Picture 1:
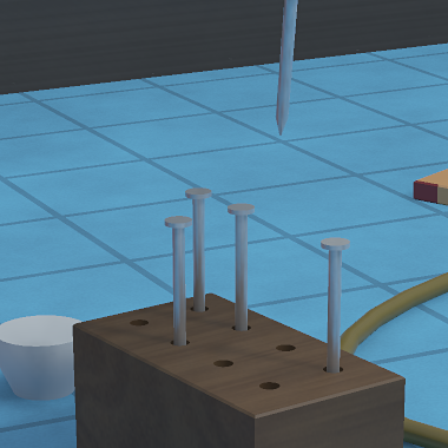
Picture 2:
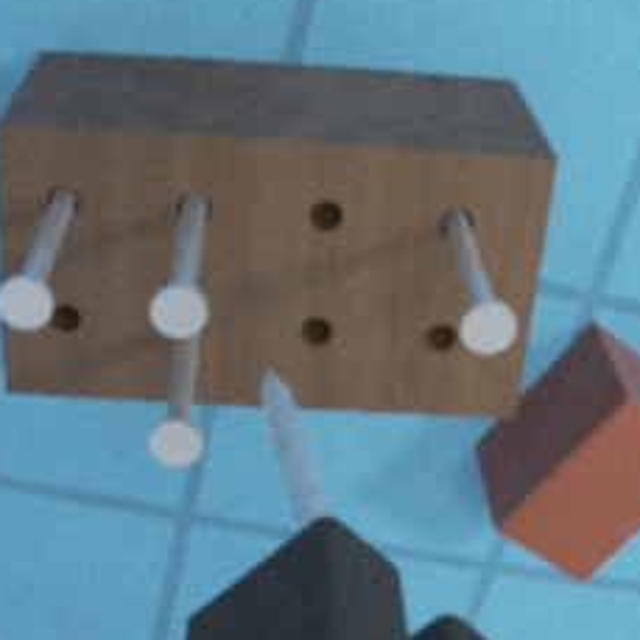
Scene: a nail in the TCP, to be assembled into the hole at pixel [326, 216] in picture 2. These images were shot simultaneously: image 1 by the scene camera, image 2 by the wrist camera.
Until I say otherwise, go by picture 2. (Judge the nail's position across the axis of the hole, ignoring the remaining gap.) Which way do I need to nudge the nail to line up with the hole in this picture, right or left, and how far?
Right, 6.6 mm
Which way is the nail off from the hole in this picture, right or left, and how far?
Left, 6.6 mm
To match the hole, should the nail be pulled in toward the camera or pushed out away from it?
Pushed out
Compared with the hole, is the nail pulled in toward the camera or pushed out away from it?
Pulled in
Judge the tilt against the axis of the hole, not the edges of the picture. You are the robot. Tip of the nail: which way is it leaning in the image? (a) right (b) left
b
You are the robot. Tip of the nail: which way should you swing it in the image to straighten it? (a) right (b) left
a
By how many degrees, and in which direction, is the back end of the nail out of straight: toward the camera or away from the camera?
3°, away from the camera
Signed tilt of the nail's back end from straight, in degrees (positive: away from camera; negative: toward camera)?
+3°
